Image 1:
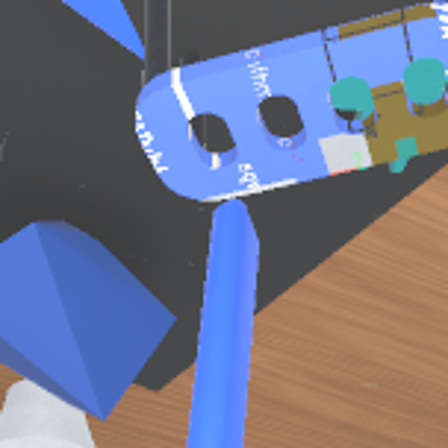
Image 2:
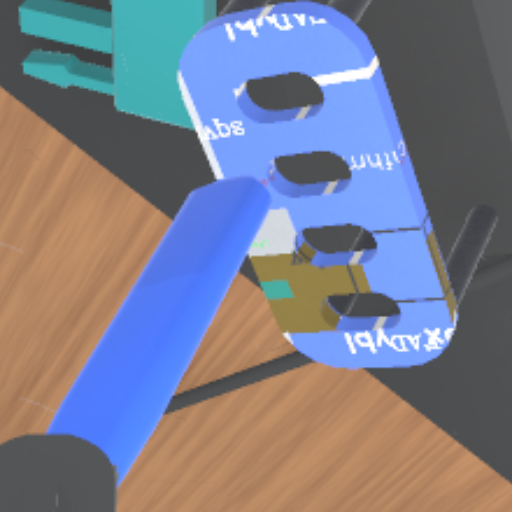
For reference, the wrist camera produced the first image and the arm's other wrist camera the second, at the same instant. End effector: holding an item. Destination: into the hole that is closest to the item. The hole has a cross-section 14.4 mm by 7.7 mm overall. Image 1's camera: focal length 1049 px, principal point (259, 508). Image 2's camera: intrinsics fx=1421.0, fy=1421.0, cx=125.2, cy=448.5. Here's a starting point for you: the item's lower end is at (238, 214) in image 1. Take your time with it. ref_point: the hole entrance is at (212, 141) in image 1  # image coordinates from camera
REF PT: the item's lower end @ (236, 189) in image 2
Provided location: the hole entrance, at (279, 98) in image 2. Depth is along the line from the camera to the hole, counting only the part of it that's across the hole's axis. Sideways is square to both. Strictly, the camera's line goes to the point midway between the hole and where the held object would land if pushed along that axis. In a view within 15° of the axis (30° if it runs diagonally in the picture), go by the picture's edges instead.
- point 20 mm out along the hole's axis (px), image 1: (215, 224)
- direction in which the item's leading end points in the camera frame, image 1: [0.06, -0.86, 0.51]
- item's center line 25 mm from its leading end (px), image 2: (183, 283)
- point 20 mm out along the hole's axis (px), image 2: (229, 173)
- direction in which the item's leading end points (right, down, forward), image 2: [0.34, -0.62, 0.70]
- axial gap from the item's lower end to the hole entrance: 18 mm
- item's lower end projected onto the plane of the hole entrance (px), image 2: (280, 122)
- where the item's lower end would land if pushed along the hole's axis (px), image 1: (235, 141)
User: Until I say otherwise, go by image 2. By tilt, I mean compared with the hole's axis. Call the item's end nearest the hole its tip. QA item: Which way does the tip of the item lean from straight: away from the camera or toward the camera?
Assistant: The tip leans 8° away from the camera.
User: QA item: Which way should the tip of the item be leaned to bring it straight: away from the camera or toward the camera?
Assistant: The tip should be leaned 8° toward the camera.
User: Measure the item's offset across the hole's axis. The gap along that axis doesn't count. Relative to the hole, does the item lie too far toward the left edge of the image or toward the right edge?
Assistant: It lies too far toward the right edge.
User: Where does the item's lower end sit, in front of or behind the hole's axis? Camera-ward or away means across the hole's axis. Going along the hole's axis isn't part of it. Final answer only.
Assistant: behind
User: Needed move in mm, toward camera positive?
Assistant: 4 mm
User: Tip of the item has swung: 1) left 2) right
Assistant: 1
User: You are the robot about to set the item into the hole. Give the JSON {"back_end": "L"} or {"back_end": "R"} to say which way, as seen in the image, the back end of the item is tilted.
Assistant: {"back_end": "R"}
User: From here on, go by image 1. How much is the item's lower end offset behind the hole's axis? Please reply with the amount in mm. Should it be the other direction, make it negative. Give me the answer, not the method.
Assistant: 0
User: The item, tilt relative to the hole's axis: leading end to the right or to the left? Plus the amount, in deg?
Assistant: 6° right
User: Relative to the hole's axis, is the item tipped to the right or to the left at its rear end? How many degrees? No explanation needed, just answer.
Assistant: 6° left
